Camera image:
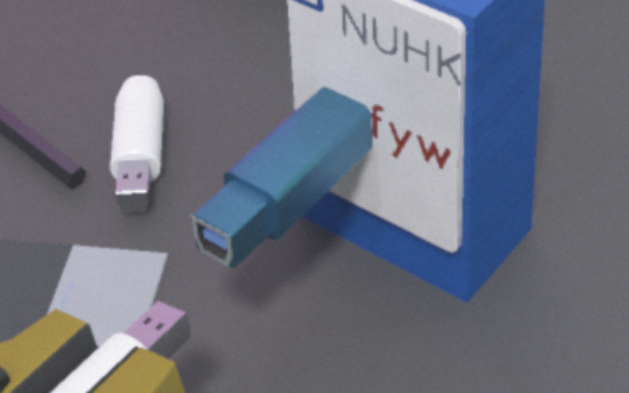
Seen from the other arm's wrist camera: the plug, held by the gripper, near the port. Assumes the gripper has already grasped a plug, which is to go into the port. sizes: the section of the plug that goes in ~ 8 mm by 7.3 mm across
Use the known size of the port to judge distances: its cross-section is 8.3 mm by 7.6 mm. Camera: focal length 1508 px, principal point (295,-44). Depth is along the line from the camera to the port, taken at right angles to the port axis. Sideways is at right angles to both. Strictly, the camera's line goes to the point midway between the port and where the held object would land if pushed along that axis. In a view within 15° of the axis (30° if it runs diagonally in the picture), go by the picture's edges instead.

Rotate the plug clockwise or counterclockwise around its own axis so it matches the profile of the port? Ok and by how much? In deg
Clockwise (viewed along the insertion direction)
Clockwise, 12°
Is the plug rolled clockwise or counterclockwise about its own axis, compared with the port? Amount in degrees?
Counterclockwise, 12°
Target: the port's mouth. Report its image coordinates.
(212,242)
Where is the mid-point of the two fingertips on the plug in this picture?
(127,375)
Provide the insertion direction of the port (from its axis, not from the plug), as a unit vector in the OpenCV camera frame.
[0.61, -0.48, 0.63]
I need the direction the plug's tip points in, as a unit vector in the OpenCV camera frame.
[0.61, -0.48, 0.63]
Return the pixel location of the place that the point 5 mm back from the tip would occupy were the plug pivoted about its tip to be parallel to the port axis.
(160,335)
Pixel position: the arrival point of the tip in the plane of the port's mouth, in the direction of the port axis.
(231,266)
